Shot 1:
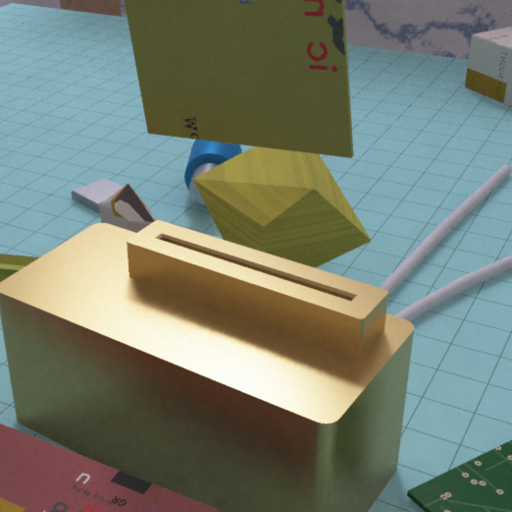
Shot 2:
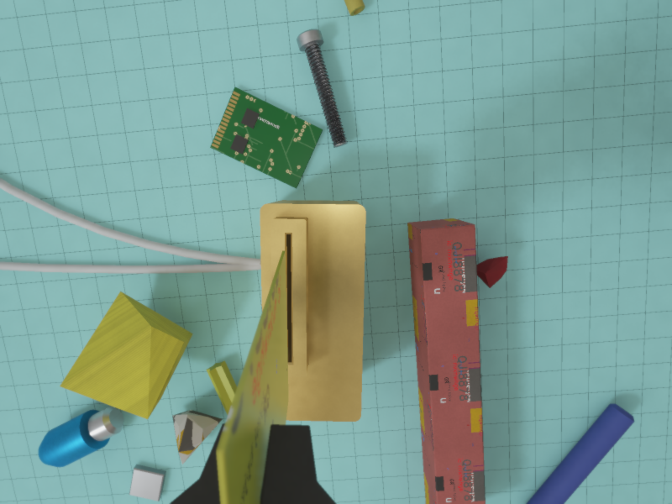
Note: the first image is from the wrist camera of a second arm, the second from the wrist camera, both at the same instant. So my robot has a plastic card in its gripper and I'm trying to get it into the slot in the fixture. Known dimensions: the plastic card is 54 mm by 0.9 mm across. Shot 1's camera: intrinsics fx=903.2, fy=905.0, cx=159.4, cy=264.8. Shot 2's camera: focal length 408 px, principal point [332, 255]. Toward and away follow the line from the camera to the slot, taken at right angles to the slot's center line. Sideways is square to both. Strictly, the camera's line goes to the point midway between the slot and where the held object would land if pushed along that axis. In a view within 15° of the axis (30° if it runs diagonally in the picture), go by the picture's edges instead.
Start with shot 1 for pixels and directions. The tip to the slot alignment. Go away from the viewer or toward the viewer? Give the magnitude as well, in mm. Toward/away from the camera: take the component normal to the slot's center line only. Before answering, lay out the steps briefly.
Shot 1: tip at [243, 144], slot at [249, 264]
Shot 2: tip at [285, 328], slot at [289, 300]
Let g be the gap along the axis, d the offset away from shot 1's camera, and s the offset to the right in shot 1
s ≈ -1.7 mm
In shot 1 it looks 27.1 mm out along the axis: 0.86 g + 0.51 d = 27.1
In shot 2 it looks 8.9 mm out along the axis: 0.3 g + 0.78 d - 0.54 s = 8.9
Solving: g = 33.0 mm, d = -2.4 mm
So: 2.4 mm away

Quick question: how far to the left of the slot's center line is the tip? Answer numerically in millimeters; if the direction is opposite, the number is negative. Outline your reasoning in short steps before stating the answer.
Tip at [243, 144], slot at [249, 264]
Gap along the axis ≈ 32.9 mm
Pushed straight in, it lands at [242, 269]
Its miss has a component of 7.1 px to the left
Scale that way ≈ 4.1 px/mm
Offset = 7.1 / 4.1 = 1.7 mm
So: 1.7

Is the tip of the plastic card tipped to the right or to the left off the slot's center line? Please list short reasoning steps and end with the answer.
Tip at [243, 144]
30 mm back along its center line: [226, 11]
If it were straight, that would be at [243, 10]
The difference has a component of 17.2 px to the left
At about 4.79 px/mm, that's 17.2 / 4.79 = 3.6 mm
Its rear end leans asin(3.6 / 30) = 7° that way, so its tip points to the right
So: right

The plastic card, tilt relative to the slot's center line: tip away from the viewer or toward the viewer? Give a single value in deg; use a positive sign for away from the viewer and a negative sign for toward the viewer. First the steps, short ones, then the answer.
Tip at [243, 144]
30 mm back along its center line: [226, 11]
If it were straight, that would be at [243, 10]
The difference has a component of 0.5 px away from the viewer
At about 1.29 px/mm, that's 0.5 / 1.29 = 0.4 mm
Its rear end leans asin(0.4 / 30) = 1° that way, so its tip points toward the viewer
So: -1

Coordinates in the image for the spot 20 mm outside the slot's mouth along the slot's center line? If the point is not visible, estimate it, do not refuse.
[250, 191]

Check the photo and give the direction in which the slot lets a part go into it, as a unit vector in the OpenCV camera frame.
[0.04, 0.86, 0.51]

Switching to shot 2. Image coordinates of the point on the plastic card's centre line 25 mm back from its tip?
[278, 369]

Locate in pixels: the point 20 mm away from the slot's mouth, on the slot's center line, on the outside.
[282, 315]

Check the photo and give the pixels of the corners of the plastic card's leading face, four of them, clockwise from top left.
[282, 254], [285, 254], [288, 395], [286, 395]

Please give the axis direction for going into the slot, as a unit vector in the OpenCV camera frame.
[0.02, -0.17, 0.99]

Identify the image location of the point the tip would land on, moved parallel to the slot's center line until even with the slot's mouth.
[296, 301]
